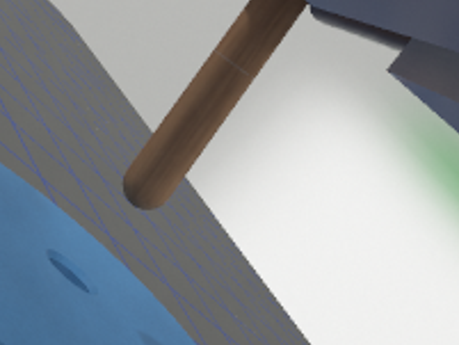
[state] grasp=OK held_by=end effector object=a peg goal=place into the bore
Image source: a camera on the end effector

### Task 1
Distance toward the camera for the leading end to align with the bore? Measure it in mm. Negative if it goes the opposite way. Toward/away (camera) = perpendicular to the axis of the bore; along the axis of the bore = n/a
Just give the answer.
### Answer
-0.9
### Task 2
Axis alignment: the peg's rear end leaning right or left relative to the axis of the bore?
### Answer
Left
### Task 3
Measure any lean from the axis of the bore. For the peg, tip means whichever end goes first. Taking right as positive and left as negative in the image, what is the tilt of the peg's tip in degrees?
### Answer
4°
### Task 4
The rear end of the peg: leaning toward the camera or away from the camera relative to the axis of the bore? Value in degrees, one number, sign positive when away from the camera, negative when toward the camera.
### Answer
-2
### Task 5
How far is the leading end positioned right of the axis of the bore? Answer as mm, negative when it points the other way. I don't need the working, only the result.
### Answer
0.6
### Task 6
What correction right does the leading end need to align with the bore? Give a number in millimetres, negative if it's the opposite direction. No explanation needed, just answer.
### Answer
-0.6
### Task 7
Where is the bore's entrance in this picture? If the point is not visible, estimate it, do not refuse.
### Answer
(72,272)
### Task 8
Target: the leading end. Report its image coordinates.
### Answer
(133,204)
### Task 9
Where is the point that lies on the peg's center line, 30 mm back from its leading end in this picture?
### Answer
(254,36)
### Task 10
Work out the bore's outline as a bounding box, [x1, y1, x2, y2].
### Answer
[50, 253, 94, 291]
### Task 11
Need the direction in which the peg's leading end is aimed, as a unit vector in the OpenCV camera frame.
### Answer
[-0.58, 0.80, -0.13]
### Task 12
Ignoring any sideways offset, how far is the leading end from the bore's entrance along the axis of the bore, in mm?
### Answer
12.7 mm
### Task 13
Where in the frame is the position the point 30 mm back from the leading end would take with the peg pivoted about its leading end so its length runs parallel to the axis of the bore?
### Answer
(265,44)
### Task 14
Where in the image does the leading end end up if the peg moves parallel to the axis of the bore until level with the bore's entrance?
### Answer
(74,275)
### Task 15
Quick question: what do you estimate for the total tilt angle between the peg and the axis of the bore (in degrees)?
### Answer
4°
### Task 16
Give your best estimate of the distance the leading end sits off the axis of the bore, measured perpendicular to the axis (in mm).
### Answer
1.1 mm
